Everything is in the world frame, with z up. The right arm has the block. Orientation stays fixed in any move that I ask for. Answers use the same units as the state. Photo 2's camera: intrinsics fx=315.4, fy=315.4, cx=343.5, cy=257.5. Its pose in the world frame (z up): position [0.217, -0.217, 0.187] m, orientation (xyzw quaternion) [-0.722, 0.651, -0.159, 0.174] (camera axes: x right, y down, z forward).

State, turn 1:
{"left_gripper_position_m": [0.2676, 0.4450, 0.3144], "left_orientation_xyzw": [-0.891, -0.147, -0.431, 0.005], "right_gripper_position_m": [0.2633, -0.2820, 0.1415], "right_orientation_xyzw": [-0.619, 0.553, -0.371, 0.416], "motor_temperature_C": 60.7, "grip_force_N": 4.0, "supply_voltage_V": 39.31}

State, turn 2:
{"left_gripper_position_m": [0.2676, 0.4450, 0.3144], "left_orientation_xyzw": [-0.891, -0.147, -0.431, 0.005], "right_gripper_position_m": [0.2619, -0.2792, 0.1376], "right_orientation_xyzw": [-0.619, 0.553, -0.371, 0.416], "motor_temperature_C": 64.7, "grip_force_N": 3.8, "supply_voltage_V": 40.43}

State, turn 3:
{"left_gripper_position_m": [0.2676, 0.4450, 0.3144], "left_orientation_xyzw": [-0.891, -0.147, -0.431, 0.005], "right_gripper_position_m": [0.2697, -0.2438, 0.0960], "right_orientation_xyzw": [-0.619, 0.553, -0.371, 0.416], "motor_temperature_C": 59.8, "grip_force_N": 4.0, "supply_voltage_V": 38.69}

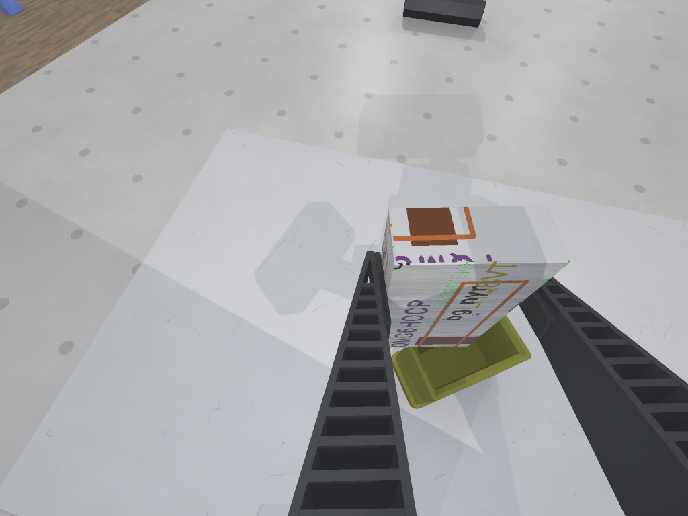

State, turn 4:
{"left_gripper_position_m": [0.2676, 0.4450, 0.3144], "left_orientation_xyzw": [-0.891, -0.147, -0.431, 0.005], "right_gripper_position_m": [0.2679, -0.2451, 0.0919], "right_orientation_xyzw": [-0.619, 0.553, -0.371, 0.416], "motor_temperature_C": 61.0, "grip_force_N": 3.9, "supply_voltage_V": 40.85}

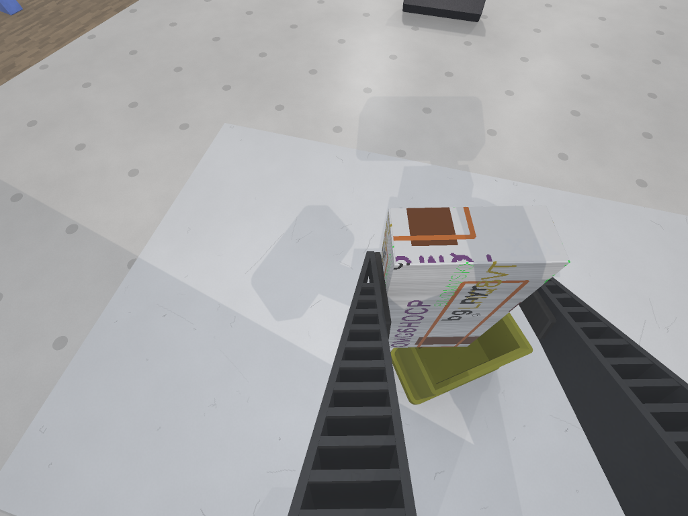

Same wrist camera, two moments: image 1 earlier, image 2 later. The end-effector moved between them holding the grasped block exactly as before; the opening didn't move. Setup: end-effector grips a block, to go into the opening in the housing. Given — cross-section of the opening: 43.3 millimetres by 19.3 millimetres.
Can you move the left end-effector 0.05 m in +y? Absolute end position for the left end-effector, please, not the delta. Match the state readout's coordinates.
[0.2676, 0.4950, 0.3144]
